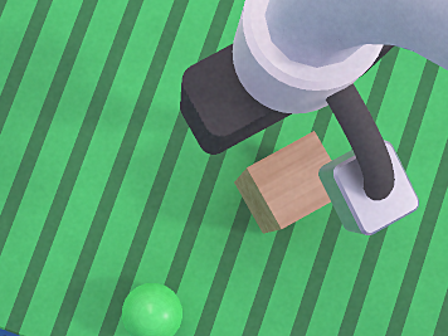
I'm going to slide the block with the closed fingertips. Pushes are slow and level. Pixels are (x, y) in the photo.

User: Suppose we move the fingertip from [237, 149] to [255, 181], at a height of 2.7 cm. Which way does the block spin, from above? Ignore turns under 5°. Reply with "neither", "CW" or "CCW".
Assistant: CCW
